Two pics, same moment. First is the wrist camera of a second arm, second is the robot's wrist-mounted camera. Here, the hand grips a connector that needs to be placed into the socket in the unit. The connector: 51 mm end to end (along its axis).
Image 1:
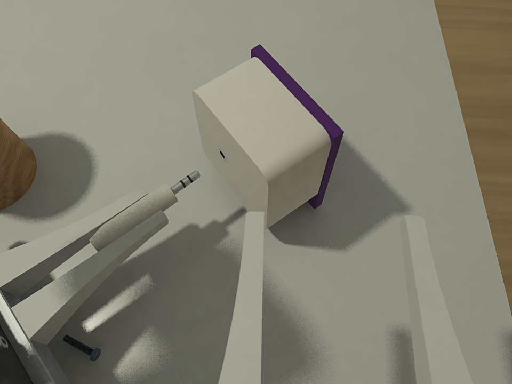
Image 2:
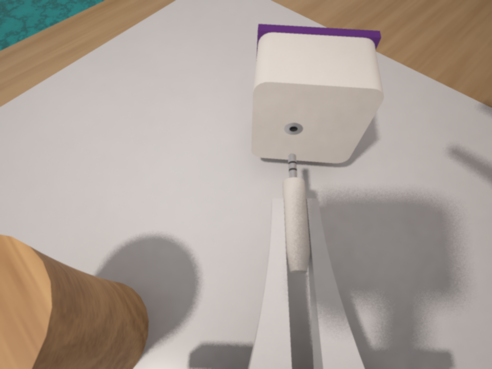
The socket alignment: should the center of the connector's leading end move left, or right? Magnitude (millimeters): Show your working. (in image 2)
Tip at (292, 155), socket at (293, 128)
Gap along the axis ≈ 12.3 mm
Pushed straight in, it lands at (292, 132)
Its miss has a component of 1.0 px left
Scale that way ≈ 2.2 px/mm
Offset = 1.0 / 2.2 = 0.5 mm
Answer: 0.5 mm right
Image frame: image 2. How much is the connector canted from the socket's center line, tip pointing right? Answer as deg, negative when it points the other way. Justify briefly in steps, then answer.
Tip at (292, 155)
50 mm back along its center line: (298, 269)
If it were straight, that would be at (290, 269)
The difference has a component of 8.3 px right
At about 2.79 px/mm, that's 8.3 / 2.79 = 3.0 mm
Its back end leans asin(3.0 / 50) = 3° that way, so its tip points left
Answer: -3
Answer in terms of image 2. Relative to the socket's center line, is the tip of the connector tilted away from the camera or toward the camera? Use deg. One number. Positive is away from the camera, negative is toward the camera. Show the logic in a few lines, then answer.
Tip at (292, 155)
50 mm back along its center line: (298, 269)
If it were straight, that would be at (290, 269)
The difference has a component of 0.2 px away from the camera
At about 0.58 px/mm, that's 0.2 / 0.58 = 0.3 mm
Its back end leans asin(0.3 / 50) = 0° that way
Answer: 0
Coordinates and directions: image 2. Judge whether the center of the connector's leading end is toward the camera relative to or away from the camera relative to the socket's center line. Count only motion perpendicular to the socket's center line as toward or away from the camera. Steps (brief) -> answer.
Image 2: tip at (292, 155), socket at (293, 128)
Image 1: tip at (198, 173), socket at (222, 154)
Let g be the gap along the axis, d the offset away from image 2's camera, and s the offset to the right in image 2
s ≈ -0.5 mm
In image 2 it looks 11.4 mm out along the axis: 0.78 g + 0.63 d = 11.4
In image 1 it looks 12.6 mm out along the axis: 0.97 g + 0.19 d - 0.14 s = 12.6
Solving: g = 12.4 mm, d = 2.8 mm
Answer: Away
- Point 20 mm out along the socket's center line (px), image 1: (182, 179)
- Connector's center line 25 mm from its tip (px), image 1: (148, 207)
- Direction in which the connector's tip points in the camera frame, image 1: [0.77, -0.57, 0.27]
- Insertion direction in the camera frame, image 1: [0.81, -0.53, 0.25]
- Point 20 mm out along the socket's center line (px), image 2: (292, 166)
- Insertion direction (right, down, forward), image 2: [0.09, -0.88, 0.46]
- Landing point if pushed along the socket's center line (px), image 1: (222, 157)
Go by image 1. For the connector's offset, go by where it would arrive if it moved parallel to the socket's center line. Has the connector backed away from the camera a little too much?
Yes
